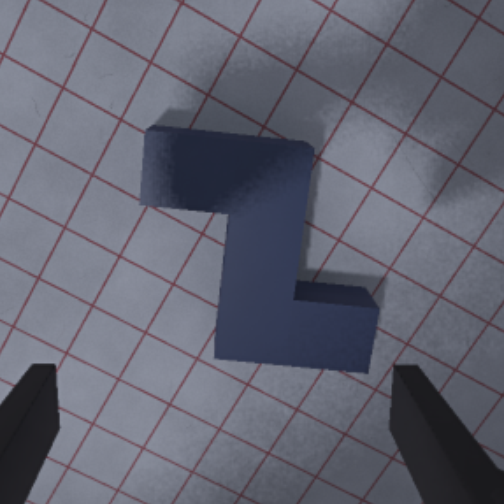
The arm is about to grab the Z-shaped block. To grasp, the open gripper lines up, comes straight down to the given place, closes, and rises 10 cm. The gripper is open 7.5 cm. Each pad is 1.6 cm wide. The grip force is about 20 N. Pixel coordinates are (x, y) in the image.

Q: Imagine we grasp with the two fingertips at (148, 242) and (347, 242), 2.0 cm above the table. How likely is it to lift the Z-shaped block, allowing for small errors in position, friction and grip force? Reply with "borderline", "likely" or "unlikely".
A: borderline
